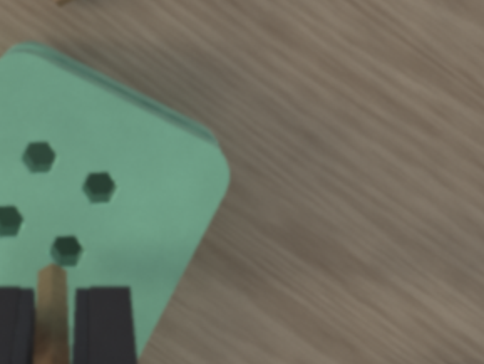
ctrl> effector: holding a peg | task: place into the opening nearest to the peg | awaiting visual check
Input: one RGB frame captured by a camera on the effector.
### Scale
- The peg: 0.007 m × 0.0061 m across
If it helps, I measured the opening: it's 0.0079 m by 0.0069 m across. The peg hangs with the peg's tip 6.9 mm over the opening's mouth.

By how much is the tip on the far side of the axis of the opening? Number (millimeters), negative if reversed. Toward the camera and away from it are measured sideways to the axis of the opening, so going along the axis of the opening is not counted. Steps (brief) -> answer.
Tip at (52, 279), opening at (66, 252)
Gap along the axis ≈ 6.9 mm
Pushed straight in, it lands at (54, 265)
Its miss has a component of 15.1 px farther from the camera
Scale that way ≈ 4.47 px/mm
Offset = 15.1 / 4.47 = 3.4 mm
Answer: 3.4
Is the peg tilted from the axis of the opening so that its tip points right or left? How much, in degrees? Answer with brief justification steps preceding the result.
Tip at (52, 279)
30 mm back along its center line: (52, 350)
If it were straight, that would be at (38, 353)
The difference has a component of 13.1 px right
At about 5.76 px/mm, that's 13.1 / 5.76 = 2.3 mm
Its back end leans asin(2.3 / 30) = 4° that way, so its tip points left
Answer: Left, 4 degrees
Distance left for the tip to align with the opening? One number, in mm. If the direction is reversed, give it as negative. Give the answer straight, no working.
-2.0
